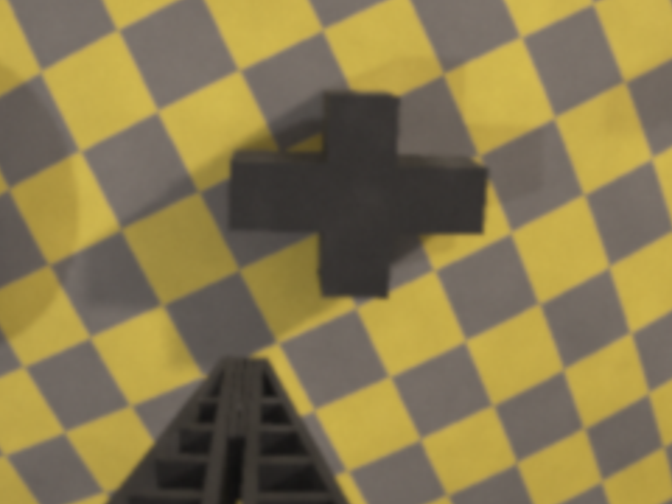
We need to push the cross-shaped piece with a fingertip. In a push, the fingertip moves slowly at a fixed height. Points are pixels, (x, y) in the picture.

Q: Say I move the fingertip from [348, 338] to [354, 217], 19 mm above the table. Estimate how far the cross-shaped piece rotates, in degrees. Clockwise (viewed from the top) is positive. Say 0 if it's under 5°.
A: 0
